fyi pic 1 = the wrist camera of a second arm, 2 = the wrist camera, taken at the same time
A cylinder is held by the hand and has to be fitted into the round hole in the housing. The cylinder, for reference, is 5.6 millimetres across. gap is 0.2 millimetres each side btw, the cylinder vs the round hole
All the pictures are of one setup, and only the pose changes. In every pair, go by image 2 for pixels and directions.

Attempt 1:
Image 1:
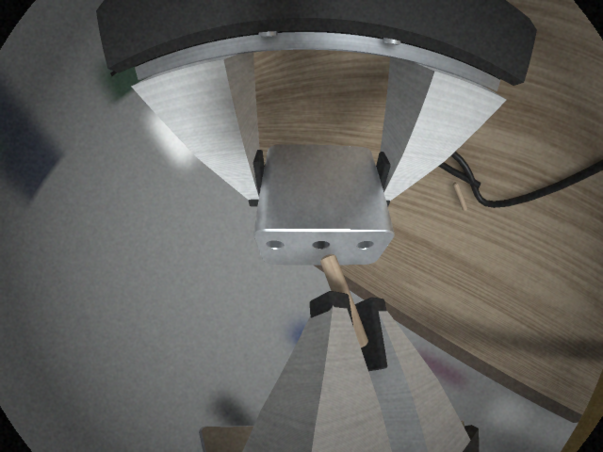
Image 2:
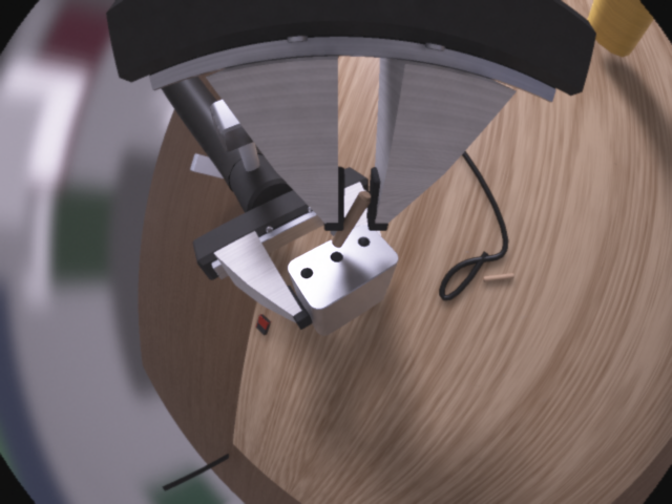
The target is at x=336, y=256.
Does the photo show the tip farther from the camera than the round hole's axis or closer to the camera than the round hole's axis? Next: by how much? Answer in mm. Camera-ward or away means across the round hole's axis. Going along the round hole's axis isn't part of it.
farther, 3.2 mm

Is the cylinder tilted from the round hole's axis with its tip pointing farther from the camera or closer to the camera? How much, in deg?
closer, 3 degrees

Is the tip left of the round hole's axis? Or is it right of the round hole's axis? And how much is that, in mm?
0.0 mm
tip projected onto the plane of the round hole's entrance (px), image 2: x=336, y=251
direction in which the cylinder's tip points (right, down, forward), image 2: [-0.36, 0.56, 0.75]

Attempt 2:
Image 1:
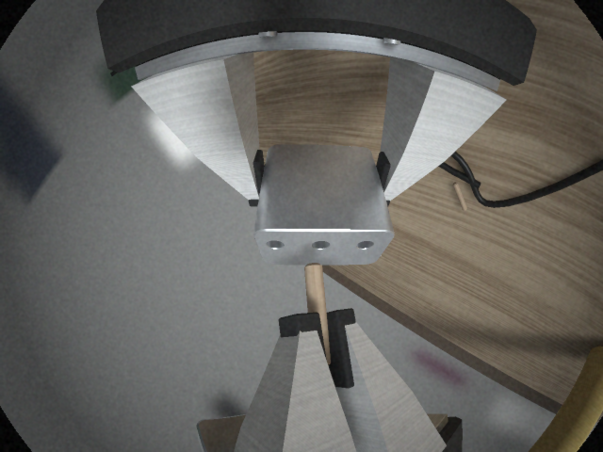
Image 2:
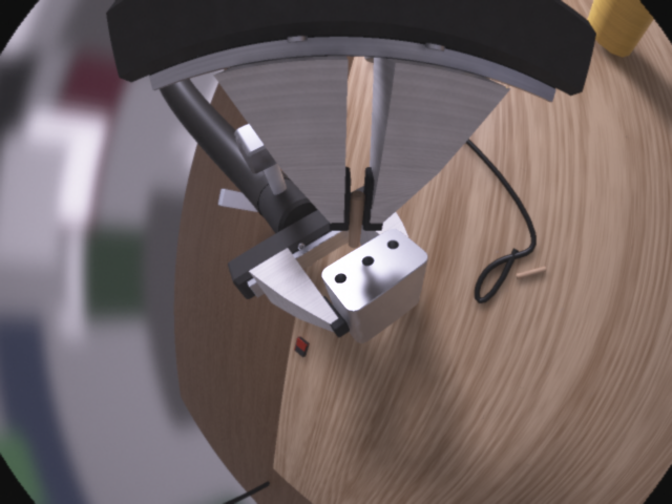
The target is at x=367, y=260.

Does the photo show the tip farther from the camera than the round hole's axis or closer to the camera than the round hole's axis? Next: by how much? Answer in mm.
farther, 3.4 mm

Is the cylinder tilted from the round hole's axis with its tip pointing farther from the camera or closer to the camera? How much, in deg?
farther, 7 degrees

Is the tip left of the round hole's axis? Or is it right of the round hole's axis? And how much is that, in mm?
left, 5.7 mm
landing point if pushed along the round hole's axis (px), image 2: x=355, y=257
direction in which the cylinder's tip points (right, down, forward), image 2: [0.00, 0.55, 0.83]

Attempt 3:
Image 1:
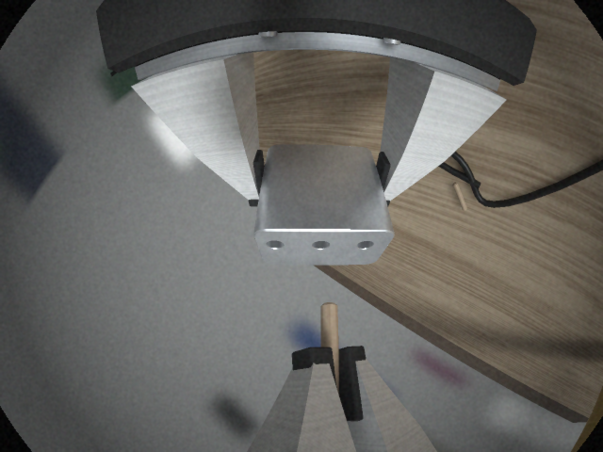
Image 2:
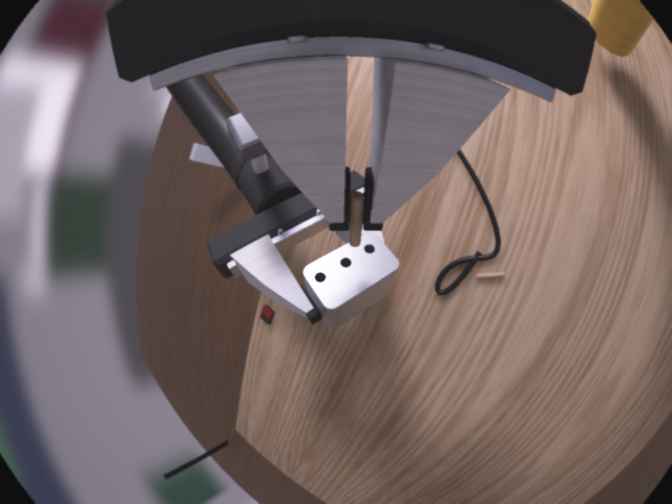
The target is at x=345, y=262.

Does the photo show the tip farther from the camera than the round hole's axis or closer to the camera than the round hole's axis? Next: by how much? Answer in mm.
closer, 0.6 mm

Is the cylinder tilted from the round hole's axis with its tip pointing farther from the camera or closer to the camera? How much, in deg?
closer, 1 degree

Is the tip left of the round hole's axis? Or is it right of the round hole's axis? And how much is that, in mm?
right, 3.6 mm
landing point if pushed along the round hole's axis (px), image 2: x=352, y=264
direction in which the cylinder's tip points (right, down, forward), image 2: [0.02, 0.53, 0.85]

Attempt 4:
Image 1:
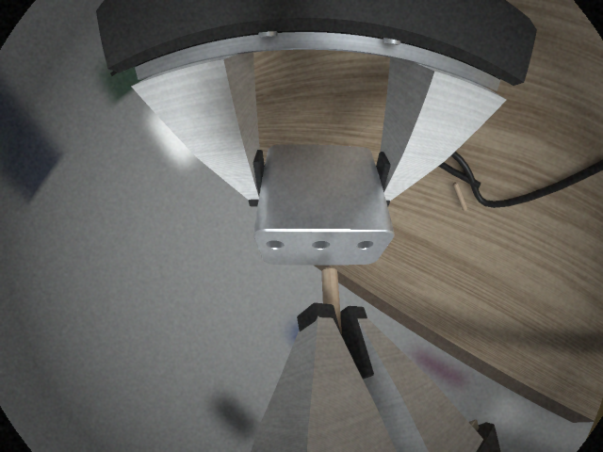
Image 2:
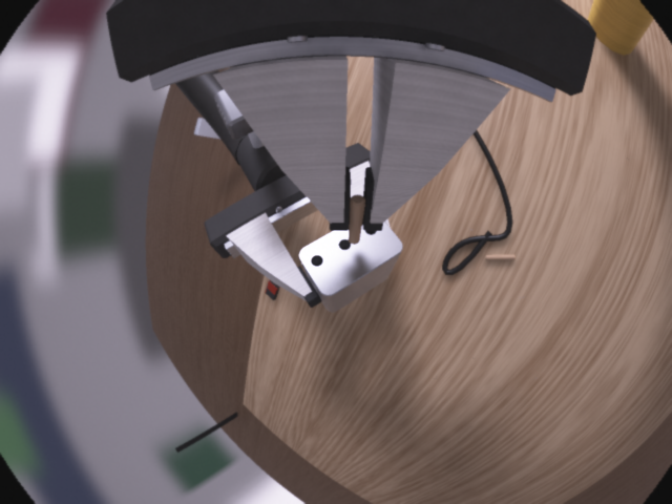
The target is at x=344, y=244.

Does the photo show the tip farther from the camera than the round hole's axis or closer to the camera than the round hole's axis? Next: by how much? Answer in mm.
closer, 1.1 mm

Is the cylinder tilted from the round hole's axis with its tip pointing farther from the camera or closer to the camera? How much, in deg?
closer, 1 degree

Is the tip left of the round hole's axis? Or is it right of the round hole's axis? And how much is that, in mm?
right, 4.5 mm
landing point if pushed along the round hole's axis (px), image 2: x=353, y=246
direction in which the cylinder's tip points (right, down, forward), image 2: [0.01, 0.42, 0.91]

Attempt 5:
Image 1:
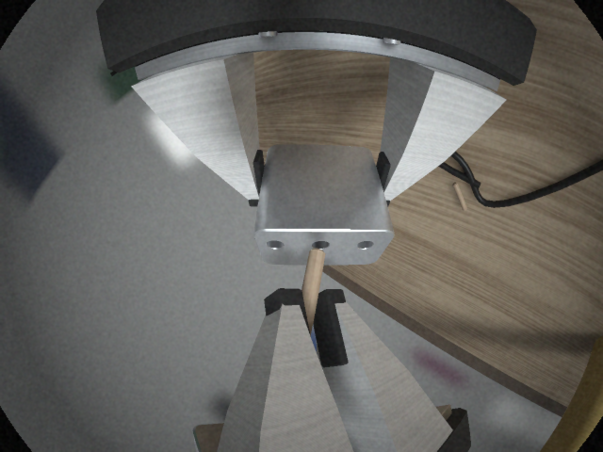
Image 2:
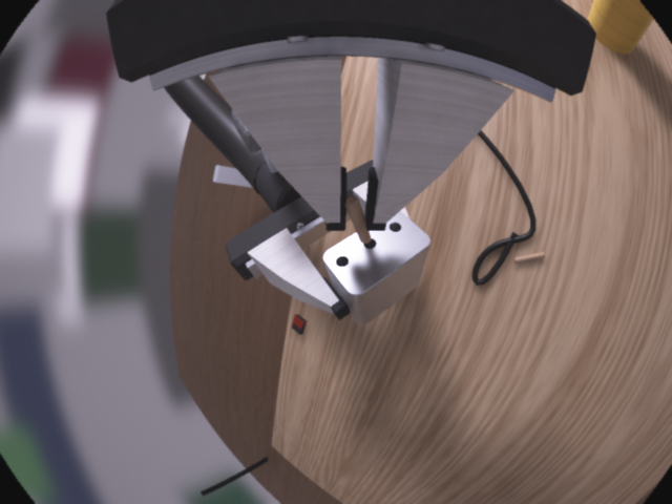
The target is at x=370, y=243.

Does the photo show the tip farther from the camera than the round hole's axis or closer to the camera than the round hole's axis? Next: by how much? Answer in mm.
farther, 0.6 mm

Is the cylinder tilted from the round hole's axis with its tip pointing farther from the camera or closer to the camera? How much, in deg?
farther, 9 degrees

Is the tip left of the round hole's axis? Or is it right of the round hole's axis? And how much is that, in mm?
left, 1.9 mm
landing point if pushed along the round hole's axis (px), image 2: x=365, y=242
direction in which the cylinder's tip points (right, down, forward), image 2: [0.26, 0.39, 0.88]
